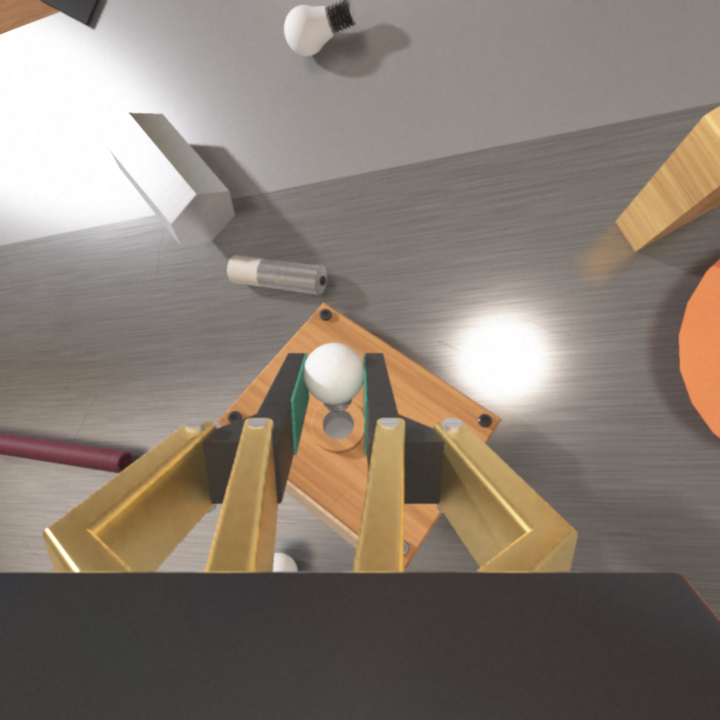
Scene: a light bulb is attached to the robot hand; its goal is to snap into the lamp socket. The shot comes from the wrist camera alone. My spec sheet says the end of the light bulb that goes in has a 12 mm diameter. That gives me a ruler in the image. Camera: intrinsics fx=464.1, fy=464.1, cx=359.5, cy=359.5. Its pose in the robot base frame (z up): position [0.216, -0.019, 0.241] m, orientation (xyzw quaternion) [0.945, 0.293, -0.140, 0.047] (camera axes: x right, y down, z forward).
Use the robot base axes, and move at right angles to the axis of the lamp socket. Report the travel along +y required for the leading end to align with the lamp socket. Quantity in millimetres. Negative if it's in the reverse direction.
-4.1

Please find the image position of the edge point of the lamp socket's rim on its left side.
(322, 426)

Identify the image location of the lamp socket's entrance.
(338, 424)

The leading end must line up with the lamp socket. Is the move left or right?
Left

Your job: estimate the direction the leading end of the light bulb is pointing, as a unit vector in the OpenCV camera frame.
[-0.01, 0.40, 0.91]

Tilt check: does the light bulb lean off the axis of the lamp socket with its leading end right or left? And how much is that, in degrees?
1° left

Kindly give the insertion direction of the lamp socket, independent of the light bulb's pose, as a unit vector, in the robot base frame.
[0.01, -0.49, -0.87]

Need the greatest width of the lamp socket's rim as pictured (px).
31

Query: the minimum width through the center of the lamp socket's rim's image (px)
30

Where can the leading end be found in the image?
(337, 398)

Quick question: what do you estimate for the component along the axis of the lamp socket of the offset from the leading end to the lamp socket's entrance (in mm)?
14.8

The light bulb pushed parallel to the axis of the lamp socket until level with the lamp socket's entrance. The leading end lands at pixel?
(338, 409)

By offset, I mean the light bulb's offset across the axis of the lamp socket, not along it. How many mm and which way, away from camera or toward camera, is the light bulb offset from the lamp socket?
5.9 mm away from the camera.

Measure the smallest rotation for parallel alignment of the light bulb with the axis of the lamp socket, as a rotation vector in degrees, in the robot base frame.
[0, 0, 0]
